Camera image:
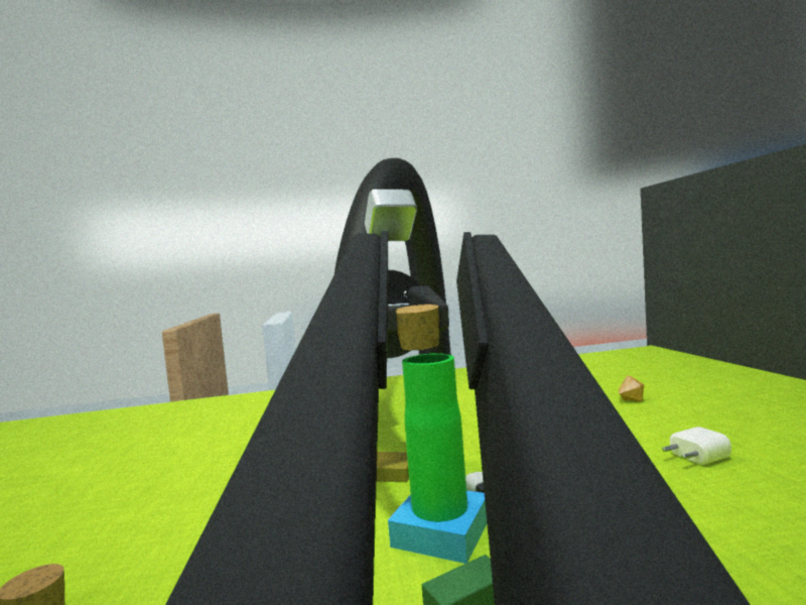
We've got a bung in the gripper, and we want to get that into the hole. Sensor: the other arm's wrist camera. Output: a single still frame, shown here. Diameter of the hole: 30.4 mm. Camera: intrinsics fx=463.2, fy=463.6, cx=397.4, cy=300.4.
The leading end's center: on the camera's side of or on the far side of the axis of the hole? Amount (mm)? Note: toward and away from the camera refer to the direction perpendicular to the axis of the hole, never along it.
Unclear from this view: probably between 11.0 mm to the camera's side and 4.0 mm to the far side. I'd look again from closer, or from another side.
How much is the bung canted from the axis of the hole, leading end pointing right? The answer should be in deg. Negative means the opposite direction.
2
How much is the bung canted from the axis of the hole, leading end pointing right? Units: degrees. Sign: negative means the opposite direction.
2
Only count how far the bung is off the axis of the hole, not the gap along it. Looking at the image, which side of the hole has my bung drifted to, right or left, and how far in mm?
Left, 4.9 mm
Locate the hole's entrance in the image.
(428, 358)
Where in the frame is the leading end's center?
(420, 345)
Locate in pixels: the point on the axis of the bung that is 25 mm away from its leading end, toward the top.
(416, 310)
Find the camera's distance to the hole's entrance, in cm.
33.1 cm
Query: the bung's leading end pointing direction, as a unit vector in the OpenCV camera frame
[0.12, 0.98, 0.13]
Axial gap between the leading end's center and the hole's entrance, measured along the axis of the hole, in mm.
9.6 mm
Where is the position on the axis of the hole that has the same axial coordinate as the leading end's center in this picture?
(426, 345)
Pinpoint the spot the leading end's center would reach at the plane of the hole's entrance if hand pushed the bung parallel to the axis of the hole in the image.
(421, 358)
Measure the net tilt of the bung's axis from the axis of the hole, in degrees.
4 degrees
